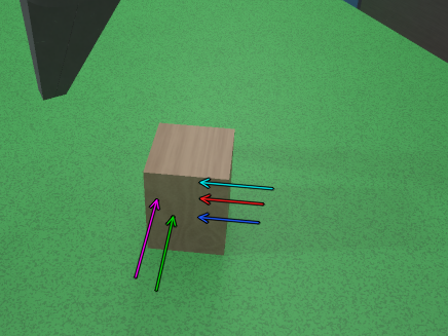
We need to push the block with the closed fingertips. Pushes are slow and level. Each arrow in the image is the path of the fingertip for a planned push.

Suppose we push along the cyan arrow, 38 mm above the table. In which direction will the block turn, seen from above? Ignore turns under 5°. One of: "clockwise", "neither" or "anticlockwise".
clockwise
